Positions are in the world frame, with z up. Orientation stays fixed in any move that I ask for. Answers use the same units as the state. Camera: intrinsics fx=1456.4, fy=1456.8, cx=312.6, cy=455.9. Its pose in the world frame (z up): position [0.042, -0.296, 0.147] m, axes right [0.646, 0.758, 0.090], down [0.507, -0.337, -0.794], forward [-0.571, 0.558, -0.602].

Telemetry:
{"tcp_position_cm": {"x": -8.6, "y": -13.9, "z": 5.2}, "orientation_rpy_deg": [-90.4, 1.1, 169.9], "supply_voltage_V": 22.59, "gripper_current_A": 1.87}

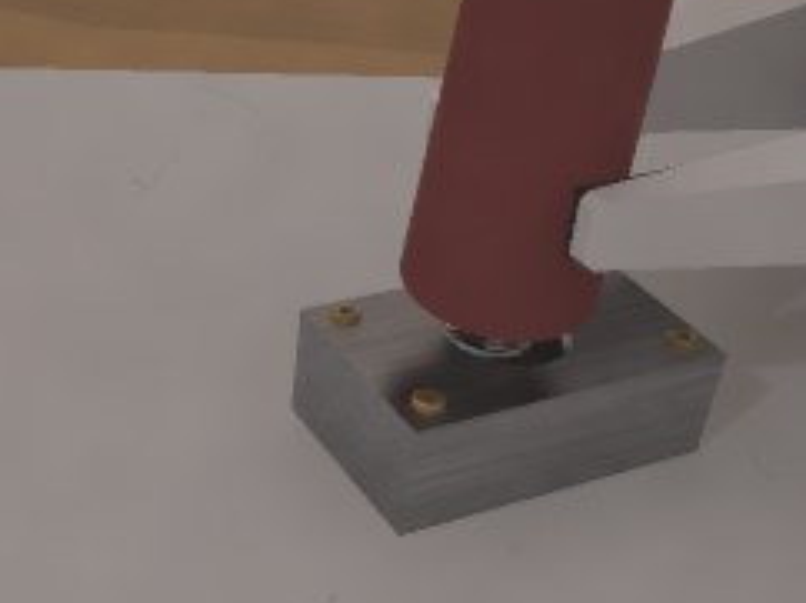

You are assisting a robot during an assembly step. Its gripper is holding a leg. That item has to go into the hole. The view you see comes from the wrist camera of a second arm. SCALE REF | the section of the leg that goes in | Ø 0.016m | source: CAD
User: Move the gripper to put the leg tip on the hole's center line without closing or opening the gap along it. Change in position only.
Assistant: {"x": 0.1, "y": 0.6, "z": 0.0}
